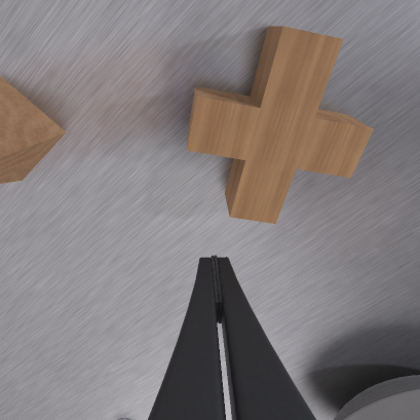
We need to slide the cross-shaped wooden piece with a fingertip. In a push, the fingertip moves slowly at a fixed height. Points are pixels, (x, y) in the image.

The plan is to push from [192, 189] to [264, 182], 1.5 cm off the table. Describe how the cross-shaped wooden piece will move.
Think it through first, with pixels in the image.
In the image, it goes mostly right.
The center of mass is at [272, 131].
The push's line passes below the center of mass.
Pushing right, below the center of mass, turns it counterclockwise.
Answer: It slides, and turns counterclockwise by about 25° (seen from above).
